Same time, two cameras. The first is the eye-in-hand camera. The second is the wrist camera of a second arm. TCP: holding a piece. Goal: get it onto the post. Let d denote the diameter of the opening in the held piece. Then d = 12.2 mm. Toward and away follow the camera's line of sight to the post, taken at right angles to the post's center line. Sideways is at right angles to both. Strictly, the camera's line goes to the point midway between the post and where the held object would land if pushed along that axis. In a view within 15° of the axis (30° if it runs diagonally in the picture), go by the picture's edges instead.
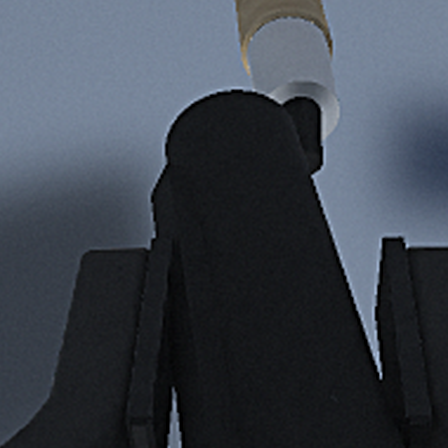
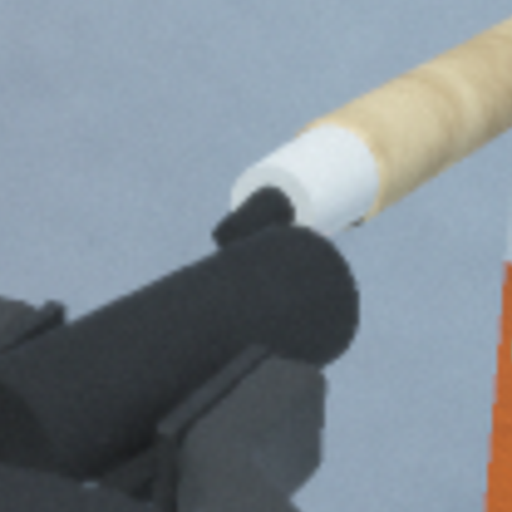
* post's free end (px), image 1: (308, 163)
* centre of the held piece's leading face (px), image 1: (231, 145)
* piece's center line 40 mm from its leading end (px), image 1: (299, 424)
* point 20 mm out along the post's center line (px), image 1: (330, 280)
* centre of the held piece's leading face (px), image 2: (298, 295)
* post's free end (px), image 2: (226, 237)
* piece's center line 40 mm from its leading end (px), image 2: (57, 423)
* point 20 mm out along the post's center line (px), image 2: (128, 295)
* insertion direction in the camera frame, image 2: [0.43, -0.09, 0.90]
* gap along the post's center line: 0.8 mm
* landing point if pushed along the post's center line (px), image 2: (301, 292)
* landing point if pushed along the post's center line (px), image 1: (230, 141)

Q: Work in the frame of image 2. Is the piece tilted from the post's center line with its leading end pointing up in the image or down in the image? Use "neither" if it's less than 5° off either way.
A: neither

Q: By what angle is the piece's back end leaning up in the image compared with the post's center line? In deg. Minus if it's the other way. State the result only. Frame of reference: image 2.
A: 3.2

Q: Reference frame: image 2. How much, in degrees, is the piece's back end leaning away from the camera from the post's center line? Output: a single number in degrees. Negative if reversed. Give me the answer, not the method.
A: 4.1

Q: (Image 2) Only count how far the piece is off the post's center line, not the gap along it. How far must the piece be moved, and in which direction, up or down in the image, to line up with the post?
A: 9.0 mm up

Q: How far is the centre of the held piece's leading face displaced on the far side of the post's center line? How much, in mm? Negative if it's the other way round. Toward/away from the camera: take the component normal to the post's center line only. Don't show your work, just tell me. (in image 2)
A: -4.5

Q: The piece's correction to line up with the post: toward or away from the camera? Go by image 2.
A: Away

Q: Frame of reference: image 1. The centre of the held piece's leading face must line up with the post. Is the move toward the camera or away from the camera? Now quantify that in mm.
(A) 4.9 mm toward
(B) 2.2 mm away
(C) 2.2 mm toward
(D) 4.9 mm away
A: D

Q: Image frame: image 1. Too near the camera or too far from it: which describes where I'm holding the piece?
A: Too near the camera.

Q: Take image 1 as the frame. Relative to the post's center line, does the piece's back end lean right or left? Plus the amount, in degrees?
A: right, 5.2°
